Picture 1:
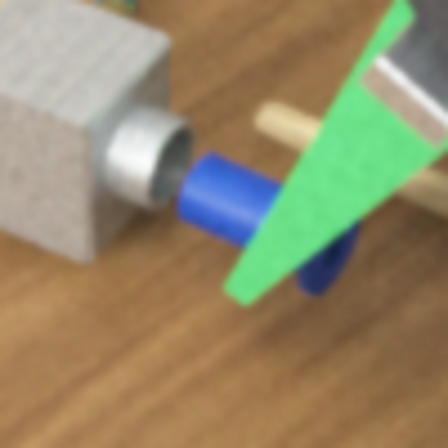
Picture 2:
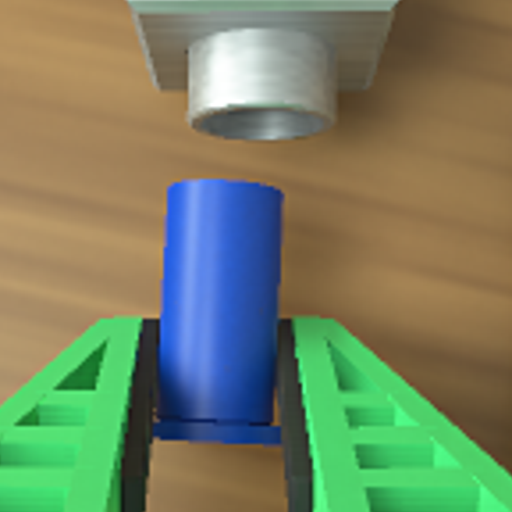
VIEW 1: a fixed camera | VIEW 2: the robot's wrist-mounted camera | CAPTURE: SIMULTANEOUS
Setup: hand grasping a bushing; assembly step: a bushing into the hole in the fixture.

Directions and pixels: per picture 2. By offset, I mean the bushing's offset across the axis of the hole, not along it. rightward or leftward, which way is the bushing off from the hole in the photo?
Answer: leftward

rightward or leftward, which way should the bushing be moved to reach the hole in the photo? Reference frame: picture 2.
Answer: rightward

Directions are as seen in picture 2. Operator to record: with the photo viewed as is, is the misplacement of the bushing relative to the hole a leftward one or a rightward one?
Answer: Leftward

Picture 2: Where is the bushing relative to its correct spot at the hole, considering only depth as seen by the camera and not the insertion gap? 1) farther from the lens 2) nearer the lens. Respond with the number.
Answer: 2

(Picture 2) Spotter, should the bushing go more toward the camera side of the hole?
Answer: No

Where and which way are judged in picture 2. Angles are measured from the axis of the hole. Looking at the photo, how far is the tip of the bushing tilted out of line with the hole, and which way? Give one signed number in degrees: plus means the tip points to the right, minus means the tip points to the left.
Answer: 2.8°

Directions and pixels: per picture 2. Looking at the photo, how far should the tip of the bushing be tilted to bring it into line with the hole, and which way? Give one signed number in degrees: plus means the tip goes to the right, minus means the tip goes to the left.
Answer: -2.8°
